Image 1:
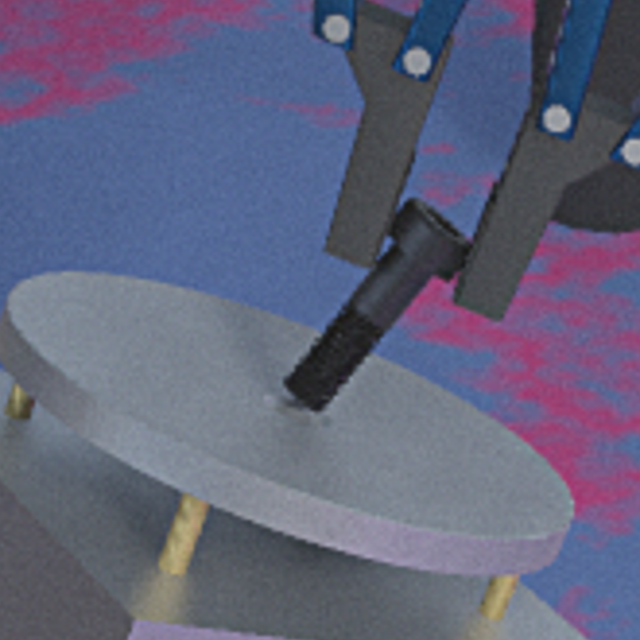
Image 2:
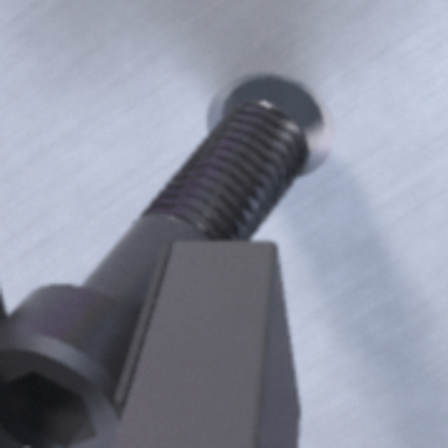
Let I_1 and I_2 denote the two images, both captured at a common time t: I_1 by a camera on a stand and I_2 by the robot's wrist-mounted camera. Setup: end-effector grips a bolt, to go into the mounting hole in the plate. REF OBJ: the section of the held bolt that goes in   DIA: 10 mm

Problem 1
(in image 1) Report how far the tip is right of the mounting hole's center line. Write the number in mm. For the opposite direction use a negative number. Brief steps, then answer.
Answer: Tip at [302, 396], mounting hole at [298, 410]
Gap along the axis ≈ 3.0 mm
Pushed straight in, it lands at [296, 411]
Its miss has a component of 1.0 px left
Scale that way ≈ 5.4 px/mm
Offset = 1.0 / 5.4 = 0.2 mm
So: -0.2
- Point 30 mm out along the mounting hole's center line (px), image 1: [352, 262]
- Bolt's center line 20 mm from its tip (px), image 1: [368, 315]
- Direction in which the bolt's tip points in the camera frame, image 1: [-0.64, 0.71, 0.29]
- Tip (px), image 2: [268, 138]
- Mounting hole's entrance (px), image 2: [271, 128]
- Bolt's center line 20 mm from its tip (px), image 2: [176, 252]
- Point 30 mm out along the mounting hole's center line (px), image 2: [227, 310]
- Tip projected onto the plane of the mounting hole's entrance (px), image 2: [272, 122]
